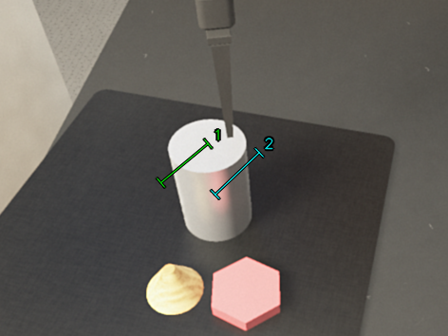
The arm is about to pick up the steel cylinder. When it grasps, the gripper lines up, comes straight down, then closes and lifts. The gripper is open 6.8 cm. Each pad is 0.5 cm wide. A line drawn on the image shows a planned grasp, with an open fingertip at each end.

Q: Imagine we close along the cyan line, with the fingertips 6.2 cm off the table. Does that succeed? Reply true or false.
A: false
